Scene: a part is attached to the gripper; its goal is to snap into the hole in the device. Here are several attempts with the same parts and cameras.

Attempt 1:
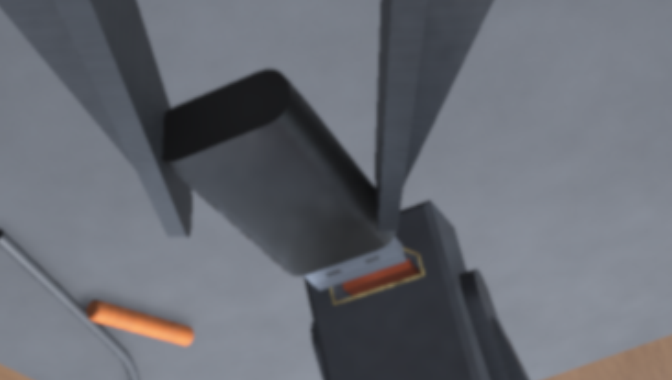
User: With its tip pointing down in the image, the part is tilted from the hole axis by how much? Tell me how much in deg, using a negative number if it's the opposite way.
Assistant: 6
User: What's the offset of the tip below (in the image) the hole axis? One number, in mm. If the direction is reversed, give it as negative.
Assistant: 0.0
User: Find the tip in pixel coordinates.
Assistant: (359, 263)

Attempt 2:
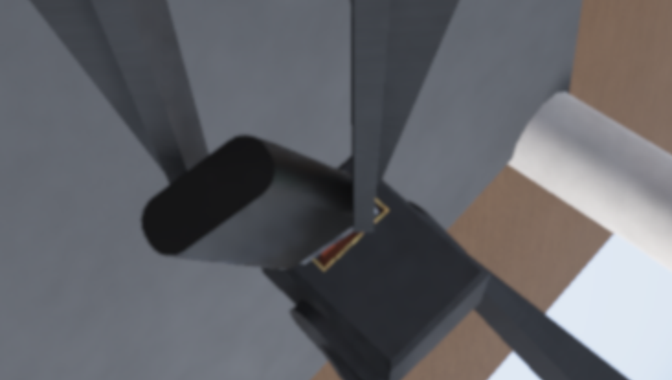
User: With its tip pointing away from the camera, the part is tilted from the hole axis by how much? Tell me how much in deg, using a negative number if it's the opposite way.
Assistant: 17
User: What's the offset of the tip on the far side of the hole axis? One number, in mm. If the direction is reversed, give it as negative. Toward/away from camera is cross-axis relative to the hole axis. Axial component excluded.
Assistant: -4.8
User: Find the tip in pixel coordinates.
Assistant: (334, 226)

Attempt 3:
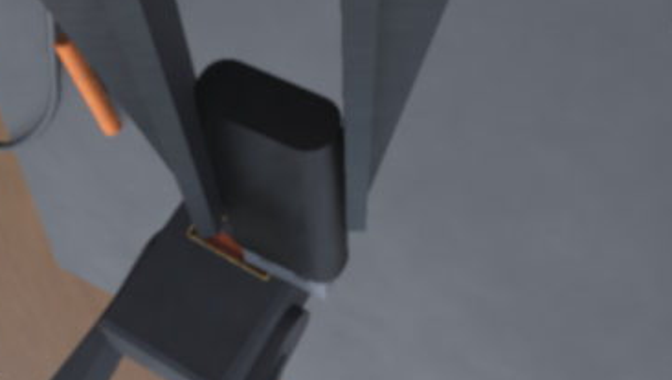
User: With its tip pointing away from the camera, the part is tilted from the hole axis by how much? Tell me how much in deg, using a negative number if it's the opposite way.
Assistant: -3
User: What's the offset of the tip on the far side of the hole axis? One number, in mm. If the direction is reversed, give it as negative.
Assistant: -7.1
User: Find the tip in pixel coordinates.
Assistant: (292, 269)

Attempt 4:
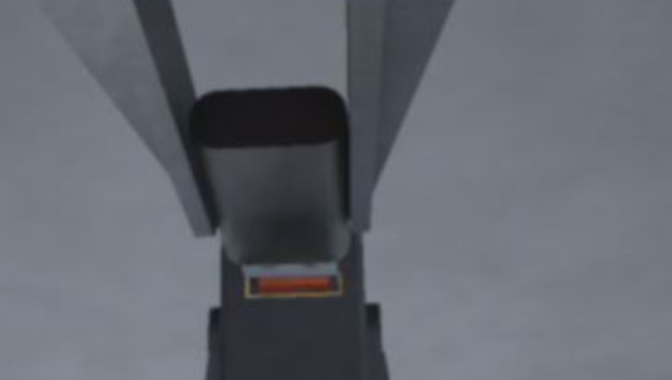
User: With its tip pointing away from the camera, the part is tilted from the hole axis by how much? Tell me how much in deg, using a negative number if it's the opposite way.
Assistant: 0
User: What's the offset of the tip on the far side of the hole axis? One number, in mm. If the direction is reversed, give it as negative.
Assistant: 0.0
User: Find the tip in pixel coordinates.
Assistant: (290, 262)

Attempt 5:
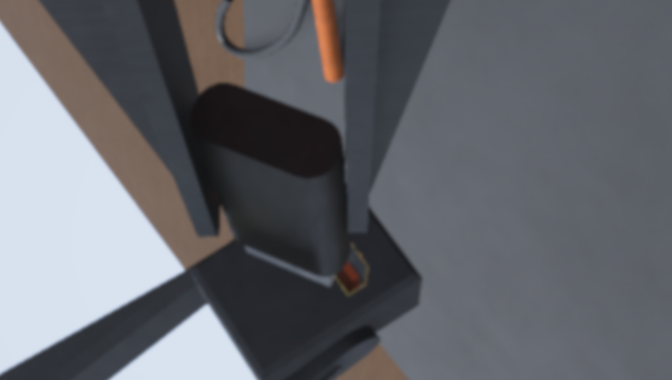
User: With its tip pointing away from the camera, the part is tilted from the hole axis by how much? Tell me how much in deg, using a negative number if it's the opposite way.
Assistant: 2
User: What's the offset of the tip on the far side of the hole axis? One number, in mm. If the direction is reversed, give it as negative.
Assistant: -4.4
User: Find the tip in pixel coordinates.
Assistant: (294, 257)

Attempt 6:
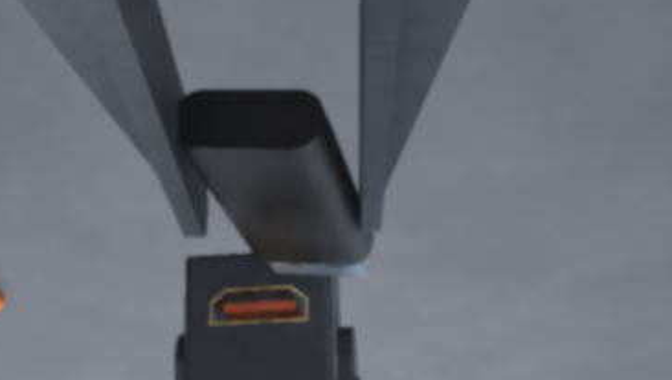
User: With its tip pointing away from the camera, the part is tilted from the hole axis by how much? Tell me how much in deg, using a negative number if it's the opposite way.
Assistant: -2
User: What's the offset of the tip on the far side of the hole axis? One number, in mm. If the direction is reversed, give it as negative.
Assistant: 2.0
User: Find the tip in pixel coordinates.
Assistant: (323, 261)

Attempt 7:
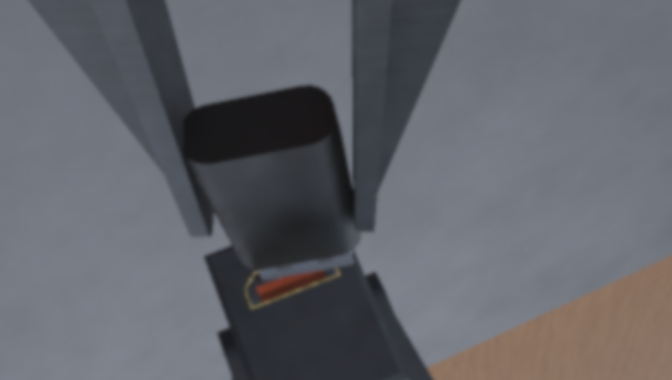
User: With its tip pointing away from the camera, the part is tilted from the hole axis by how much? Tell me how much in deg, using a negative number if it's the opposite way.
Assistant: 0
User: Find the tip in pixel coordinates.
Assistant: (306, 259)
